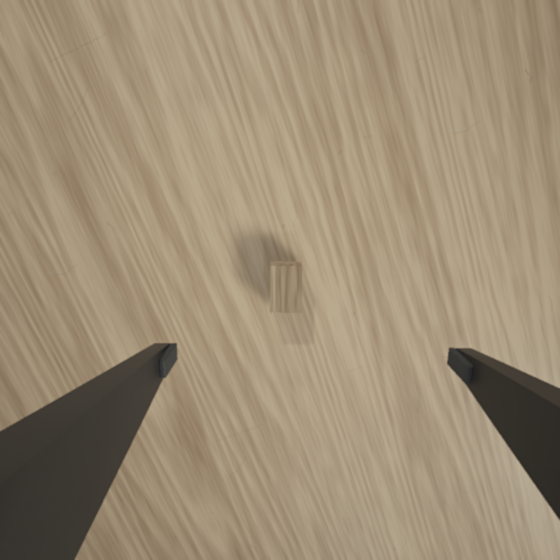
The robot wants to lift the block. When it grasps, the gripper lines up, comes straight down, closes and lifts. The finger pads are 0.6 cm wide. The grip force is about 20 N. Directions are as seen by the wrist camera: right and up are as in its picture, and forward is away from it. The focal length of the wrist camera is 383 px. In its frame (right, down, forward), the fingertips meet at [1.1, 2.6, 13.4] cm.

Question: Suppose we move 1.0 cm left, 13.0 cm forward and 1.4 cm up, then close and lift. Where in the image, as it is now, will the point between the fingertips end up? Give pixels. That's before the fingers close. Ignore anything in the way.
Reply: [282, 296]

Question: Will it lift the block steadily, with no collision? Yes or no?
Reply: Yes

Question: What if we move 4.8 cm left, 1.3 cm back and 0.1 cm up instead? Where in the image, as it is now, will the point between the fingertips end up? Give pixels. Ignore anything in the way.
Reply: [163, 358]

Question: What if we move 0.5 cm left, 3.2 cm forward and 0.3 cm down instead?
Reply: [294, 345]
